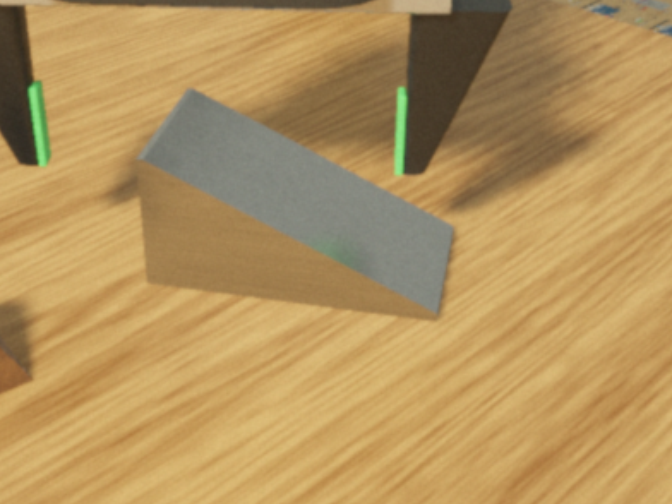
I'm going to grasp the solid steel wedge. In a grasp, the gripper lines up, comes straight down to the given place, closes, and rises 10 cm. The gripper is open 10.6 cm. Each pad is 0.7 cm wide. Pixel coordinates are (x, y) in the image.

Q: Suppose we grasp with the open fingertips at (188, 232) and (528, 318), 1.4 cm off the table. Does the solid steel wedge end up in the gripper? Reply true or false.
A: false
